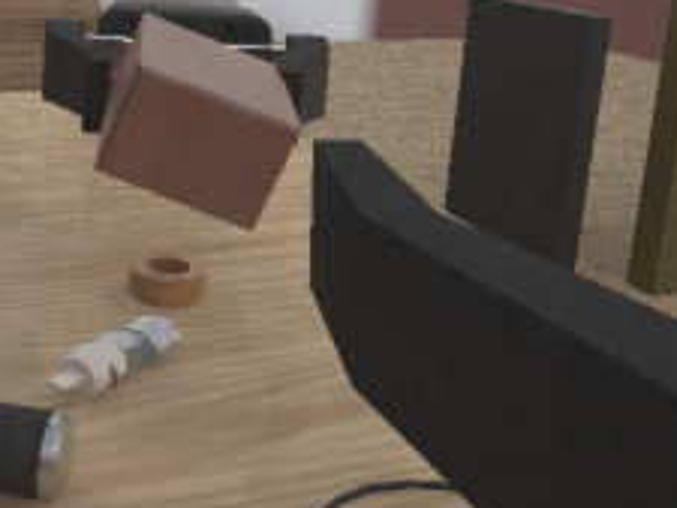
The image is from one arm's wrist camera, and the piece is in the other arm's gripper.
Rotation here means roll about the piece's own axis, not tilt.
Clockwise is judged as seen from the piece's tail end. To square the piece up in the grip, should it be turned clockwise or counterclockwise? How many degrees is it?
clockwise, 19.2°
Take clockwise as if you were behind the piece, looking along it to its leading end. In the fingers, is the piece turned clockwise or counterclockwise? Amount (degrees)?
counterclockwise, 19.2°
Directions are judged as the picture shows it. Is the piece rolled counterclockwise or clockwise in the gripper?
clockwise
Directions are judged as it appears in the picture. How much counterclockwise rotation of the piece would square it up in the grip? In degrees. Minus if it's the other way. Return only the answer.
19.2
